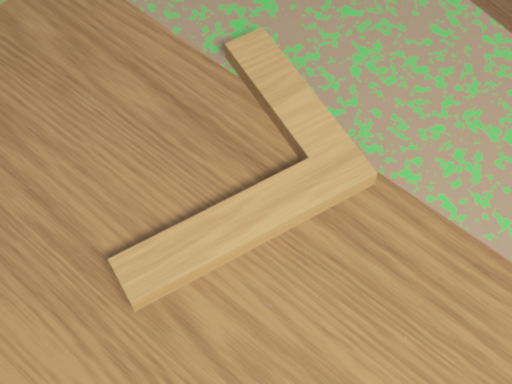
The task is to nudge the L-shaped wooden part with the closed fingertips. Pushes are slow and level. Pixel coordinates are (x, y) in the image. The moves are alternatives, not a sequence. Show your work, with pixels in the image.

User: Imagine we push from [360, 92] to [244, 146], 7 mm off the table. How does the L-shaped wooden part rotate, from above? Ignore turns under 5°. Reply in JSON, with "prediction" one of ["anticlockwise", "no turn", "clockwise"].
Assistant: Center of mass: [262, 167]
Looking along the push, its line passes 16 mm right of the center of mass.
Pushing on the right turns it counterclockwise.
Answer: {"prediction": "anticlockwise"}

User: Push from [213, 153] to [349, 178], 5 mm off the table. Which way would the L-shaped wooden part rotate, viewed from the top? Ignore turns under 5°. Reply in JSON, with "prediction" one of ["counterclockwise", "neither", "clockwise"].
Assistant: Center of mass: [262, 167]
Looking along the push, its line passes 4 mm left of the center of mass.
The fingertip meets that side 48° from head-on, so it slides along it, and the force ends up left of the center of mass.
That turns it clockwise.
Answer: {"prediction": "clockwise"}

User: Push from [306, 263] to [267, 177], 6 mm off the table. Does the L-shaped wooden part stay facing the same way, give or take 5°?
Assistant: Center of mass: [262, 167]
The line of the push goes through the center of mass.
That leaves almost no lever to turn it.
Answer: Yes.

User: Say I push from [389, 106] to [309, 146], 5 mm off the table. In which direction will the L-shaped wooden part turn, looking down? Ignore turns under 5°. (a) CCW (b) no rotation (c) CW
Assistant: Center of mass: [262, 167]
The line of the push goes through the center of mass.
That leaves almost no lever to turn it.
Answer: b
